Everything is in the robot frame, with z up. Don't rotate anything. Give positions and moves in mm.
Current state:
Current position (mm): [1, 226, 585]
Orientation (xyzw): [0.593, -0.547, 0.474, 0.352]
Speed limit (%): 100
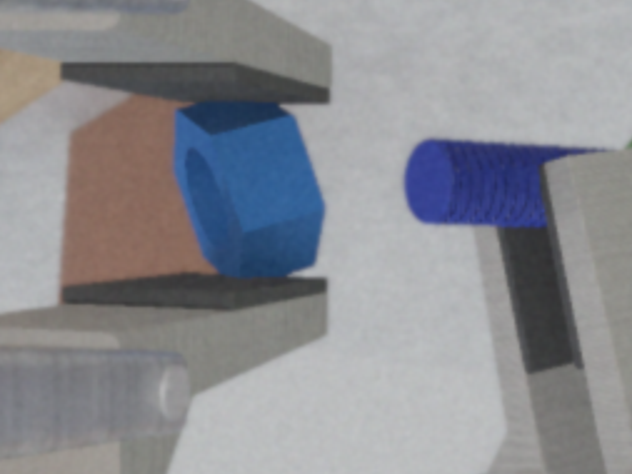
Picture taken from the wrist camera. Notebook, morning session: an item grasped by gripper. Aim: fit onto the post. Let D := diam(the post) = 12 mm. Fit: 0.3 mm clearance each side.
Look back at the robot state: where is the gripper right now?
[1, 226, 585]
